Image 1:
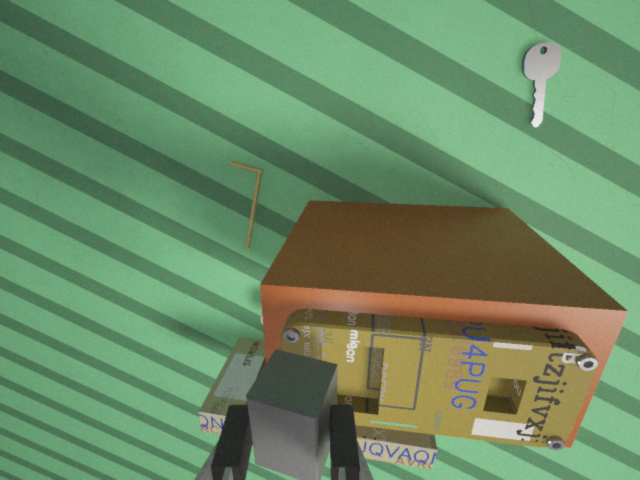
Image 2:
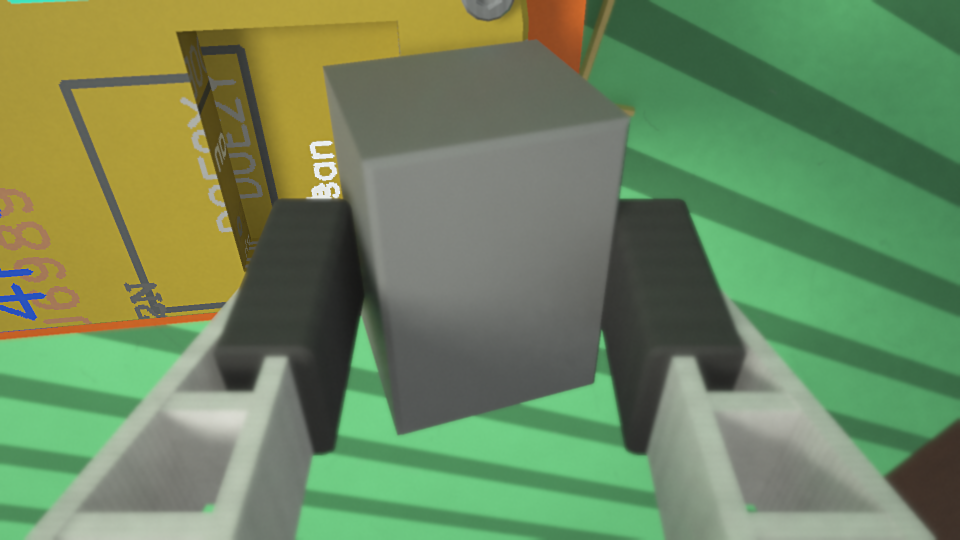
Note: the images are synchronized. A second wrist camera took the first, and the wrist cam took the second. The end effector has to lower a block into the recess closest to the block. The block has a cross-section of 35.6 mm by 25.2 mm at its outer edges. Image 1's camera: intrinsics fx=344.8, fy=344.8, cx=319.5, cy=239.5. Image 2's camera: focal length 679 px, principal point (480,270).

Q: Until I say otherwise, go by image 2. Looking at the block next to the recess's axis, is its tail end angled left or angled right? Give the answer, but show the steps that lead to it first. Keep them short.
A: Leading end at (439,185)
20 mm back along its center line: (490,274)
If it were straight, that would be at (456,283)
The difference has a component of 33.5 px right
At about 9.18 px/mm, that's 33.5 / 9.18 = 3.6 mm
Its tail end leans asin(3.6 / 20) = 10° that way, so its leading end points left
Final answer: Right
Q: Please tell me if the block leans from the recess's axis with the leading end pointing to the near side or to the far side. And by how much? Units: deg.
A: 2° to the far side
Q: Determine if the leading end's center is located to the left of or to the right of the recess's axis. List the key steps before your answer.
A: Leading end at (439,185), recess at (312,160)
Gap along the axis ≈ 7.8 mm
Pushed straight in, it lands at (434,156)
Its miss has a component of 121.7 px right
Scale that way ≈ 7.35 px/mm
Offset = 121.7 / 7.35 = 16.6 mm
Final answer: Right
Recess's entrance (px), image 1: (349,379)
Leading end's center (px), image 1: (307,389)
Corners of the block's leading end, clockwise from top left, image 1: (277,349), (336,363), (335,426), (282,410)
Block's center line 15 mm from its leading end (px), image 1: (293,420)
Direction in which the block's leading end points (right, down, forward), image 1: [0.32, -0.40, 0.86]
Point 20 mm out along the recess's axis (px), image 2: (303,248)
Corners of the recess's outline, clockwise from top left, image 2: (175,31), (397,20), (416,257), (244,272)
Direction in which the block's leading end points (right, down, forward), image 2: [-0.32, -0.57, 0.75]
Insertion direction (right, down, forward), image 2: [-0.14, -0.62, 0.77]
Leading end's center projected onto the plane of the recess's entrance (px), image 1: (310,374)
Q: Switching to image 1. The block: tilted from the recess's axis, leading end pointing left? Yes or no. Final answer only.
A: No
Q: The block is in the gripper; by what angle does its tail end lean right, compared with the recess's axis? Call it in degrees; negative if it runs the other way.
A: -10
